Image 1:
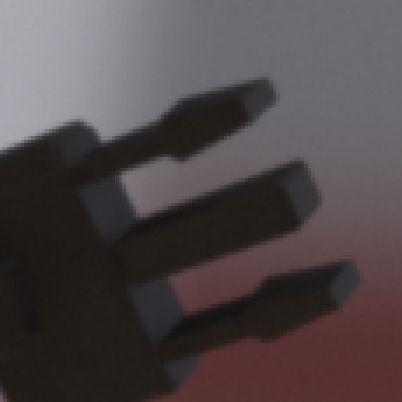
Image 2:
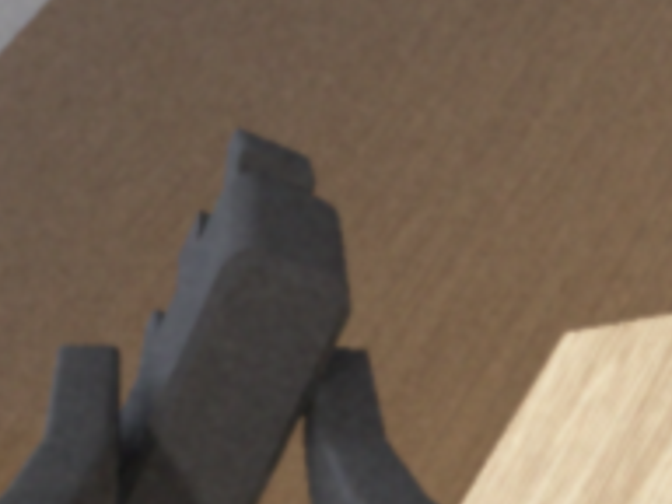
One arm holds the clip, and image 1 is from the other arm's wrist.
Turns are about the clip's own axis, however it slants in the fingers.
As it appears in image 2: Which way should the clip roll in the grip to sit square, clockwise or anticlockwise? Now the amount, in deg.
22° anticlockwise
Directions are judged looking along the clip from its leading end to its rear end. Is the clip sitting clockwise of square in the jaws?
No
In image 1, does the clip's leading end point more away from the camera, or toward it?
Toward
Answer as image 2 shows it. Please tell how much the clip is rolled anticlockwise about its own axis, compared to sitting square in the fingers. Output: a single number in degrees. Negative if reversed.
-22
